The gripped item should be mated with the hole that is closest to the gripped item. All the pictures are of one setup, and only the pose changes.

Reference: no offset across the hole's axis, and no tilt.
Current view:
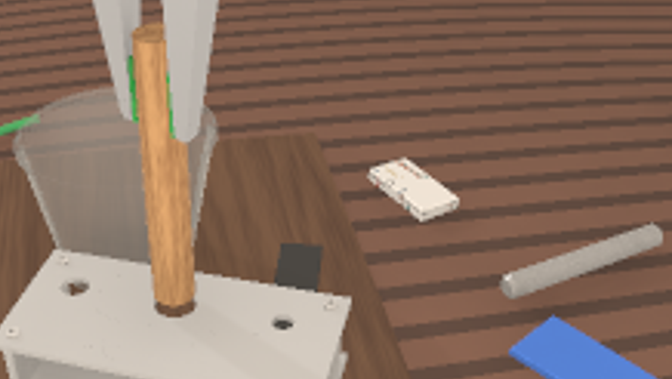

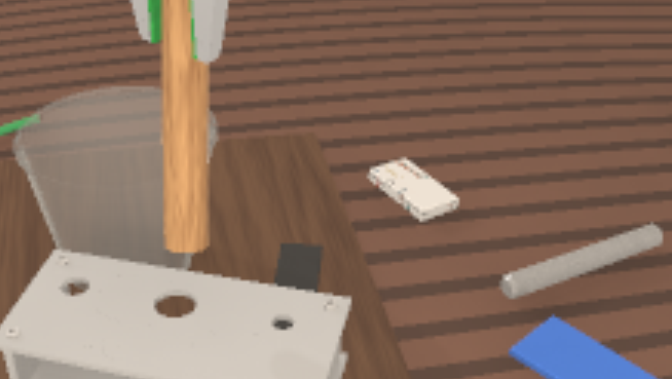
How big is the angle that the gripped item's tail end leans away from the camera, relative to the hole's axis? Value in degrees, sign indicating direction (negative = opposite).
15

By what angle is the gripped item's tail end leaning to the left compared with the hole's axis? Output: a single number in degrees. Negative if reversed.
-3

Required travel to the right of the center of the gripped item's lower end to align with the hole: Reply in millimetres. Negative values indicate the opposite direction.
-4

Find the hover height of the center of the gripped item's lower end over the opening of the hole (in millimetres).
22 mm

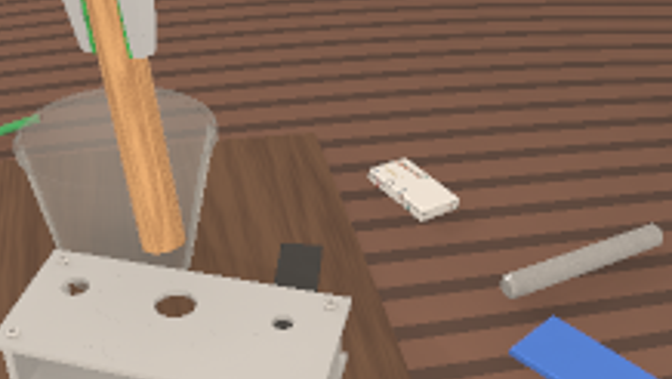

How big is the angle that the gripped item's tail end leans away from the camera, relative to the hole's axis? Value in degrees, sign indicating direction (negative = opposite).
7

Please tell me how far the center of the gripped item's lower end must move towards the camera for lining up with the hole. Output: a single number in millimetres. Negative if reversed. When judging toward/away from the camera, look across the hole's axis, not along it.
-5

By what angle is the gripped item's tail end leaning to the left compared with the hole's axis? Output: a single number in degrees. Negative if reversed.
7

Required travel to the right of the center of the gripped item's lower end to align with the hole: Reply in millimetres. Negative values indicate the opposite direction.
2

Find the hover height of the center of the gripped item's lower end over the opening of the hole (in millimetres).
26 mm

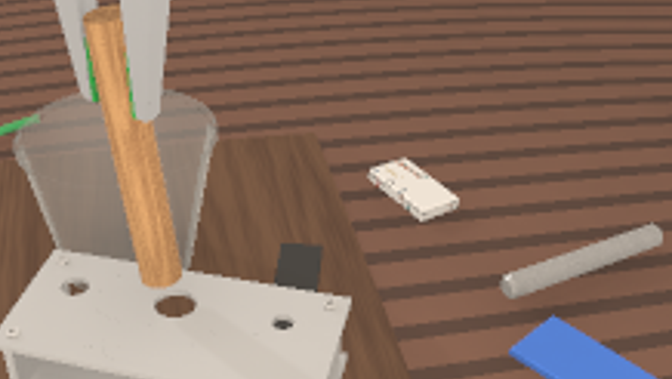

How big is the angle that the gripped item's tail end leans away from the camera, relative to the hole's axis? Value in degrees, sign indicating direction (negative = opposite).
2

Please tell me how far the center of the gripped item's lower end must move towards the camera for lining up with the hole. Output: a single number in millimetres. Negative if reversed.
4

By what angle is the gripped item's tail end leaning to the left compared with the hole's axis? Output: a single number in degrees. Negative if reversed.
6

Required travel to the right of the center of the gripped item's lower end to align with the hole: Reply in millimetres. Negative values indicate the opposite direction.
3

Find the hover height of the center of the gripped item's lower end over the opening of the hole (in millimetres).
8 mm

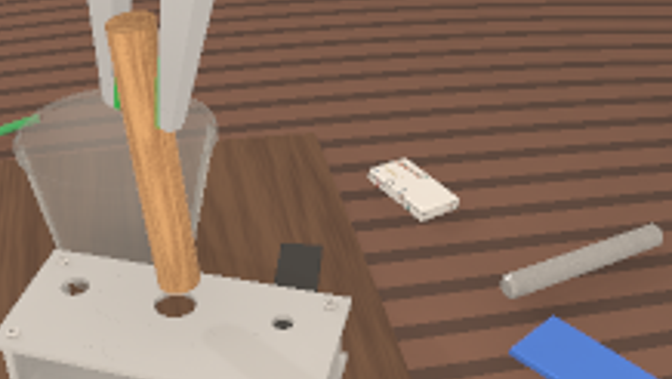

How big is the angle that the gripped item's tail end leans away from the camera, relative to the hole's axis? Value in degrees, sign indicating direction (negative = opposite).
-2

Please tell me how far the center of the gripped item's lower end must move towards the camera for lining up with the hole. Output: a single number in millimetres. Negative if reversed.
-2

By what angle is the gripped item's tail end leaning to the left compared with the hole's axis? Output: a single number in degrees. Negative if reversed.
5

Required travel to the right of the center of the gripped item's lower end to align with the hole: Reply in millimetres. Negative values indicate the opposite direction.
-2

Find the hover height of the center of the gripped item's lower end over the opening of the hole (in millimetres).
10 mm

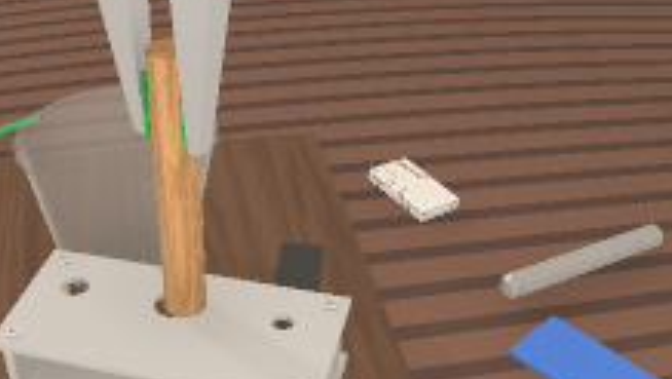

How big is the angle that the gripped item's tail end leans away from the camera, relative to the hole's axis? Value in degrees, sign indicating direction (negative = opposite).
0

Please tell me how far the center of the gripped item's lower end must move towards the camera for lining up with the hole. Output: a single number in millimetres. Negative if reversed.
-1

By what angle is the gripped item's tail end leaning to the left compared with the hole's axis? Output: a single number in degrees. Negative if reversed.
0

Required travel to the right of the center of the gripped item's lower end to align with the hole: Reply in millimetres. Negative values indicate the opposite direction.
-3

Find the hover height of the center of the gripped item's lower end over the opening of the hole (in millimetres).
0 mm

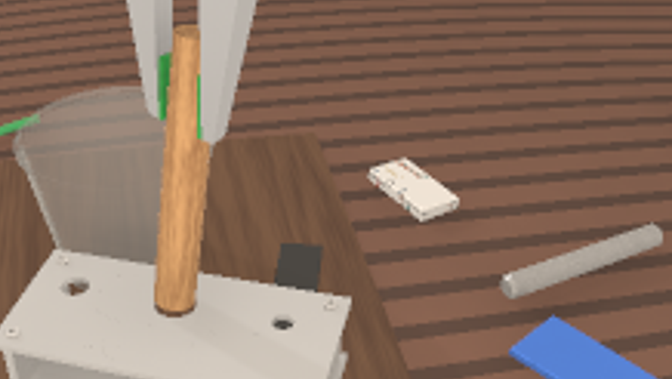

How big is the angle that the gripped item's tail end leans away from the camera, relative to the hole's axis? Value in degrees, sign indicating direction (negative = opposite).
5

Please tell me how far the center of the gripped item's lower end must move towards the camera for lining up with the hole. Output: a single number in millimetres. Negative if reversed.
0

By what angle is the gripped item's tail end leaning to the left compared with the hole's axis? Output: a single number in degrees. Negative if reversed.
-7

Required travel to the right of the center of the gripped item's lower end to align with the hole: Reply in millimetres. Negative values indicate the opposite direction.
0

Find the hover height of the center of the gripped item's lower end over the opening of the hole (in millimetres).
2 mm
